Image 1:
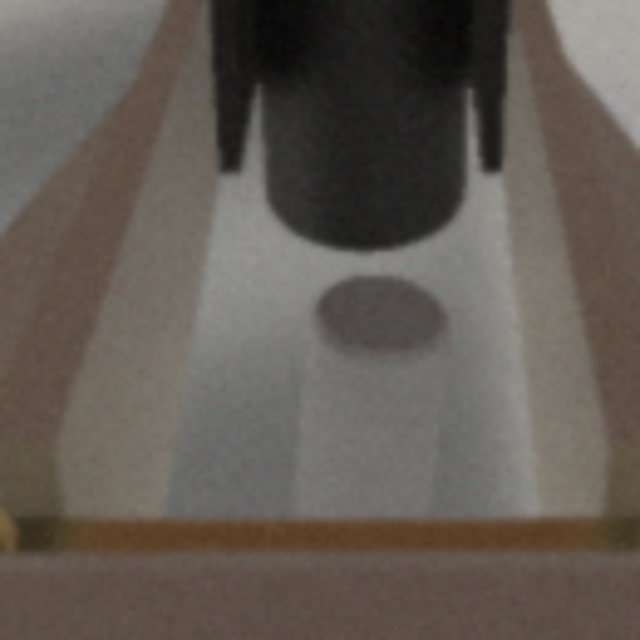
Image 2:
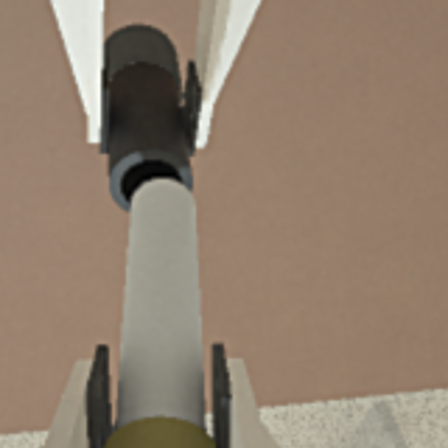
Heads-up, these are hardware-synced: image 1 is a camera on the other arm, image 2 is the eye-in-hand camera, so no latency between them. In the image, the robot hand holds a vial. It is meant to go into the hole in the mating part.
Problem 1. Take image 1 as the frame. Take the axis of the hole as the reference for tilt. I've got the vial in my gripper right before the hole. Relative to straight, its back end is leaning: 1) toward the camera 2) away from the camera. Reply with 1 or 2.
1

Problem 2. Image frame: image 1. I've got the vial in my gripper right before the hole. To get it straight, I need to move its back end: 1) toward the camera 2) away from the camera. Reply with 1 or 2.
2

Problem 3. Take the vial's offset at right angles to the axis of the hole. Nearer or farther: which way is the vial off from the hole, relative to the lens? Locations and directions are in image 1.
Nearer

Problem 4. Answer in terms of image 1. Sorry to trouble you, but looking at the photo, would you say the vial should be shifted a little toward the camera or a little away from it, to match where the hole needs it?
away

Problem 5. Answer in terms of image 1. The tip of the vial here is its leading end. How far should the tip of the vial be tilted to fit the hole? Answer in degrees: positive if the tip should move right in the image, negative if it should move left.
-6°
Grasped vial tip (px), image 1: (381, 311)
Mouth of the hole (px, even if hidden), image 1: (365, 183)
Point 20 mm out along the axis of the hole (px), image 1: (367, 315)
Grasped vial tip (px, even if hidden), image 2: (163, 205)
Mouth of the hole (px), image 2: (151, 185)
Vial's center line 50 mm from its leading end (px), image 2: (161, 332)
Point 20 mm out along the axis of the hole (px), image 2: (156, 234)
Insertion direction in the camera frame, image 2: [-0.10, -0.76, 0.65]
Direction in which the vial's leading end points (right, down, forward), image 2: [-0.03, -0.65, 0.76]
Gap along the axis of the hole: 15 mm
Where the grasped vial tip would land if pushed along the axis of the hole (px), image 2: (159, 170)
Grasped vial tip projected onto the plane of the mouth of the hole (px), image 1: (380, 212)
